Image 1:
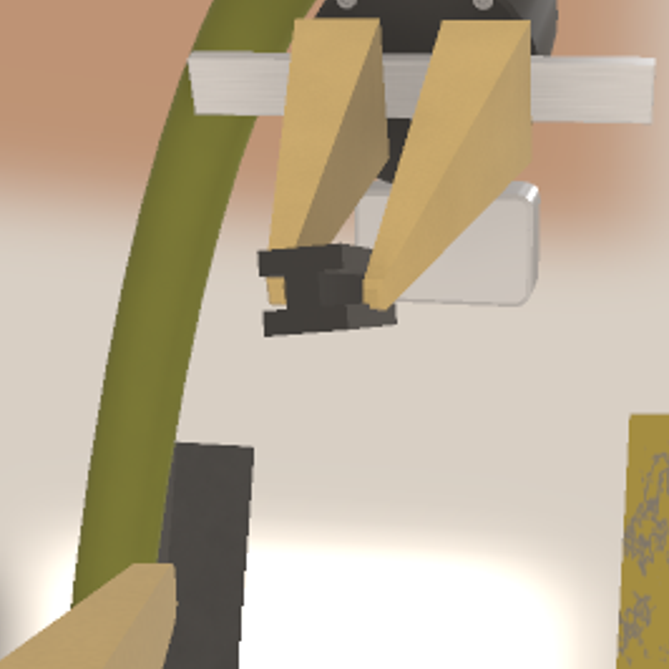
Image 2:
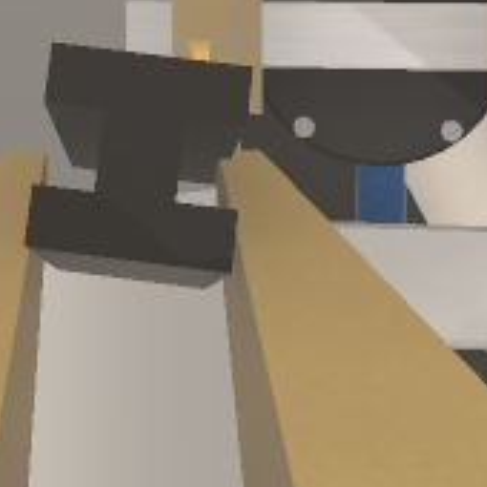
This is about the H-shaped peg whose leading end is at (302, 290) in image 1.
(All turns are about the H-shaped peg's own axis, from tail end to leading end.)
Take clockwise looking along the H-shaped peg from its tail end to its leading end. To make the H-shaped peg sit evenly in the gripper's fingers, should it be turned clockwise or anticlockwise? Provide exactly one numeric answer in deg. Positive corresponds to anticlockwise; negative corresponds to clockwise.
7
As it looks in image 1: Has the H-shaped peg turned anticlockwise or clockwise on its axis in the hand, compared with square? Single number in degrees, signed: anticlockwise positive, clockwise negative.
7
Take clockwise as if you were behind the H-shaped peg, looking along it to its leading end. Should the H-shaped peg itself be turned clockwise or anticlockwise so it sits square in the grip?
anticlockwise
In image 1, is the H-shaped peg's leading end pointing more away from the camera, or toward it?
toward
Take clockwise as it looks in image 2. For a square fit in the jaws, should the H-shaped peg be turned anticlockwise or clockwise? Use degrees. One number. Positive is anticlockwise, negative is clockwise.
7
